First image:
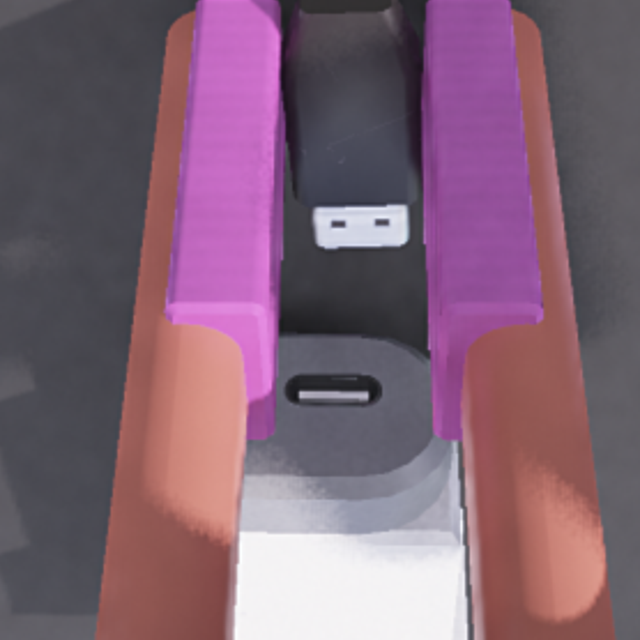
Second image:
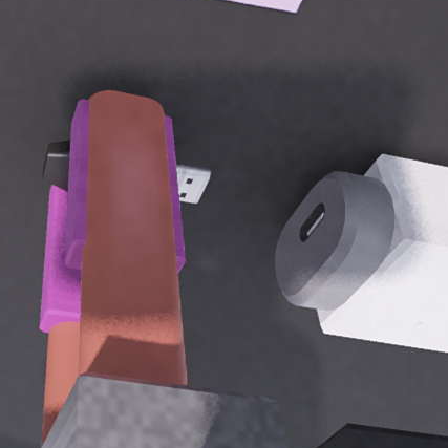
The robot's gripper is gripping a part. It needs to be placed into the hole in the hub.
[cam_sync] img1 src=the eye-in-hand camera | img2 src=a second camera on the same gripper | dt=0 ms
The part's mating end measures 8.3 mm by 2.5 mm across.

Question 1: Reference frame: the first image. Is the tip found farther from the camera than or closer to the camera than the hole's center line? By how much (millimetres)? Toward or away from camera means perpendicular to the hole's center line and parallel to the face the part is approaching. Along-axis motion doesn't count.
Farther, 2 mm

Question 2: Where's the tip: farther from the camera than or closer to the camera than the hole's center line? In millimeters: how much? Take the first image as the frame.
Farther, 2 mm

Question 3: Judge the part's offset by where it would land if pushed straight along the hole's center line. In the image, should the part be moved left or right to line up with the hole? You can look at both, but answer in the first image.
Left

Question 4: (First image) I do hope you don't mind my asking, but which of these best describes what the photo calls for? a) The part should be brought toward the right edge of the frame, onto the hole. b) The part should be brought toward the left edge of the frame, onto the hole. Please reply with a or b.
b
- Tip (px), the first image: (361, 236)
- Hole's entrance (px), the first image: (333, 390)
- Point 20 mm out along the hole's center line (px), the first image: (330, 262)
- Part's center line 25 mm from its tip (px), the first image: (347, 25)
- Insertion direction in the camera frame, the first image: [0.02, 0.69, 0.73]
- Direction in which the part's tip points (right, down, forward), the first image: [0.06, 0.68, 0.73]
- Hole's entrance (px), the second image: (312, 222)
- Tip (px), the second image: (203, 185)
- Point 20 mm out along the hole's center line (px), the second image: (208, 203)
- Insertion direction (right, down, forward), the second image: [0.97, 0.18, 0.17]
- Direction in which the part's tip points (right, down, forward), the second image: [0.98, 0.15, 0.14]
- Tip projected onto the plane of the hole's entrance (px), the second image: (317, 207)
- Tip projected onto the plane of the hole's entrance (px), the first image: (361, 377)
